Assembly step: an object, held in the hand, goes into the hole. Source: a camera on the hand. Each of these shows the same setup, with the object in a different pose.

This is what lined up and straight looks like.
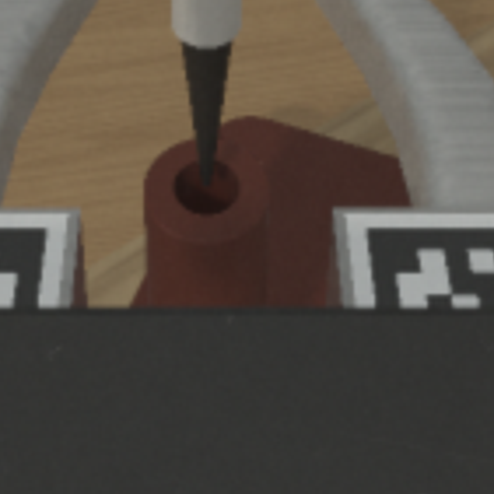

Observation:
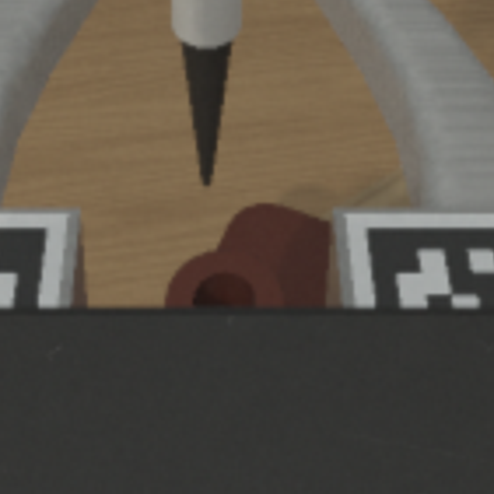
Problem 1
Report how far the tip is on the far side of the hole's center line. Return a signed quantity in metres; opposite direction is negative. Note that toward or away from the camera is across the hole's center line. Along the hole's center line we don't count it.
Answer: 0.0019

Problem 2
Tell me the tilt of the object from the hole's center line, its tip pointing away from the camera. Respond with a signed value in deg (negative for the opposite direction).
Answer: 0.0

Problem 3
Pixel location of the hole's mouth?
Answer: (225, 300)

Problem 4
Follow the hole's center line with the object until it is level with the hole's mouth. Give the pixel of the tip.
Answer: (206, 290)

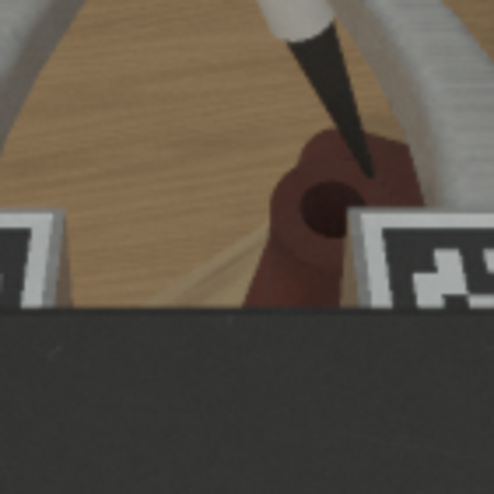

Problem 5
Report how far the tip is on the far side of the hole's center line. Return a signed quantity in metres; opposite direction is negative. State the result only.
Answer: 0.0010

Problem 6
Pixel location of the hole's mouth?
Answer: (333, 209)

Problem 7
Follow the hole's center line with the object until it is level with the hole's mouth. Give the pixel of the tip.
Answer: (366, 209)

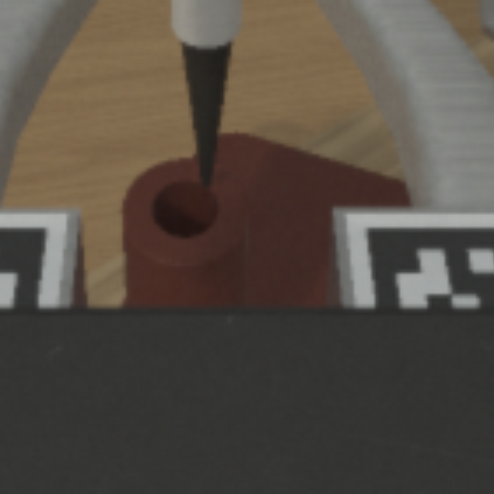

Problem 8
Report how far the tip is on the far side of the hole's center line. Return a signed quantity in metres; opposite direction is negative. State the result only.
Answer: 0.0017

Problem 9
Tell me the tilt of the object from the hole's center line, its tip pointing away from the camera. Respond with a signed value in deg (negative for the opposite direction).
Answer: 0.0

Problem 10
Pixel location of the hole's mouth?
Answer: (185, 208)

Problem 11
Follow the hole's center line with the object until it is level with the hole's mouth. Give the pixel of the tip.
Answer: (206, 199)

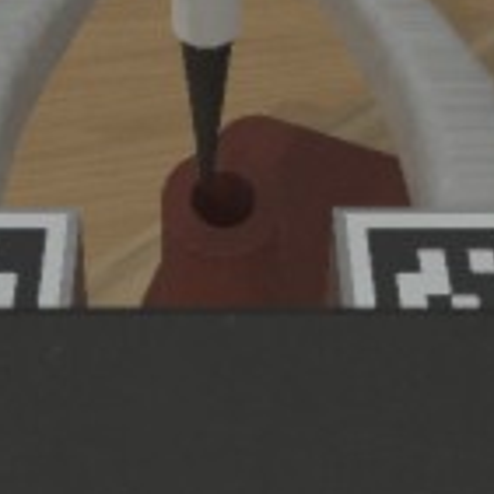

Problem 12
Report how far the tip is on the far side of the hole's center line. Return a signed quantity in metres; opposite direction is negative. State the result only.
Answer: -0.0014

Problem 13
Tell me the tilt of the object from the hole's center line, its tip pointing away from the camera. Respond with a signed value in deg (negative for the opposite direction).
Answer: -1.7

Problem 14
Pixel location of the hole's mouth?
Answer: (223, 198)

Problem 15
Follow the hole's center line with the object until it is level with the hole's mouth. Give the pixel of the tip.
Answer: (206, 205)

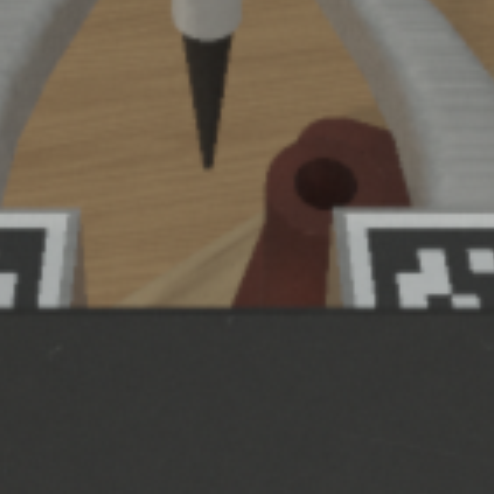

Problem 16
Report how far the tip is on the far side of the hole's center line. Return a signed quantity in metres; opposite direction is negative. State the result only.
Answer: -0.0067

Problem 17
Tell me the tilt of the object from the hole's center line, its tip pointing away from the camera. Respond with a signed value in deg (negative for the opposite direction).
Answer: 2.4

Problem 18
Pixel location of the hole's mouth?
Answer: (325, 183)

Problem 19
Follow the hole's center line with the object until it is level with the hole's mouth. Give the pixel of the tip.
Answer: (207, 209)

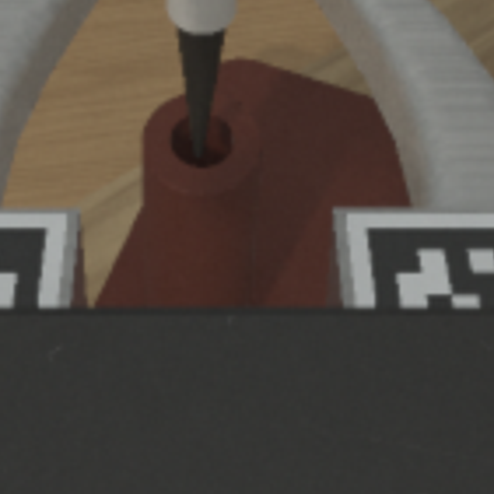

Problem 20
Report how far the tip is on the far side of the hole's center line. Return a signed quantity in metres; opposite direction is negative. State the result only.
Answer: -0.0044

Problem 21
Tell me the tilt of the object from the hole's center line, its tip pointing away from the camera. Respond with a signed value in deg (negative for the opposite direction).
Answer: 0.2

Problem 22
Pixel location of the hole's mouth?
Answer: (202, 139)

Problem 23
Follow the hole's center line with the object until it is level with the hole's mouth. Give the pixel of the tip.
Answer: (198, 161)
